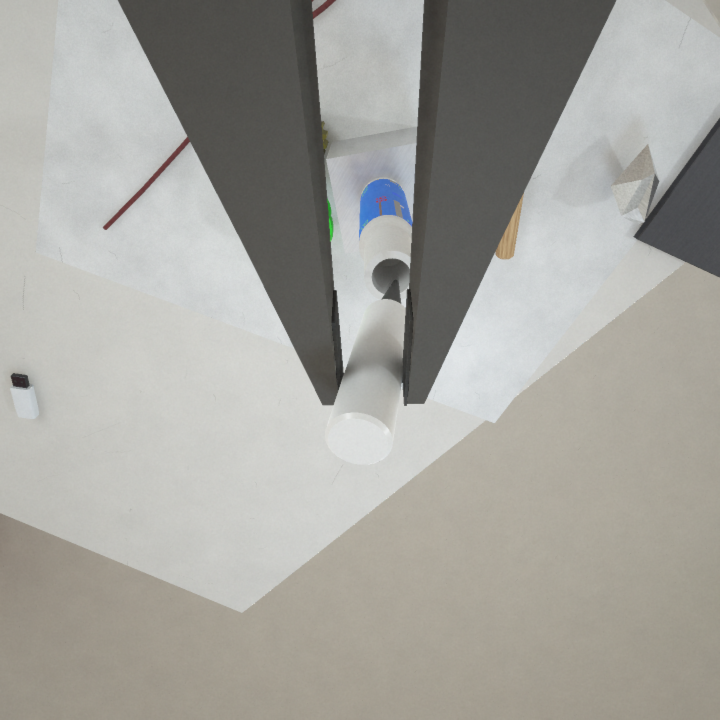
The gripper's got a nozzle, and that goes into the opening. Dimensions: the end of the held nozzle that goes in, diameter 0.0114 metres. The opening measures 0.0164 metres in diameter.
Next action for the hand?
Swing the nozzle's tail end 8° right, pivoting on its tip. Then push it straight in.
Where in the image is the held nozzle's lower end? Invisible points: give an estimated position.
(395, 282)
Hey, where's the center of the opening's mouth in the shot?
(391, 277)
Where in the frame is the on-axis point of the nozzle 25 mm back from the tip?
(389, 310)
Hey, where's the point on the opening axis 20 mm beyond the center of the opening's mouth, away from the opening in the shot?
(393, 298)
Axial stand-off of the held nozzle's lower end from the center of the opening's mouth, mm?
5.9 mm
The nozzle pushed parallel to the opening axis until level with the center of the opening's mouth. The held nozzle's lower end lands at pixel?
(395, 276)
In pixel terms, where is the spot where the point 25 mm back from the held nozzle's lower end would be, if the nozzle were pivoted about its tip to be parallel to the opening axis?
(399, 311)
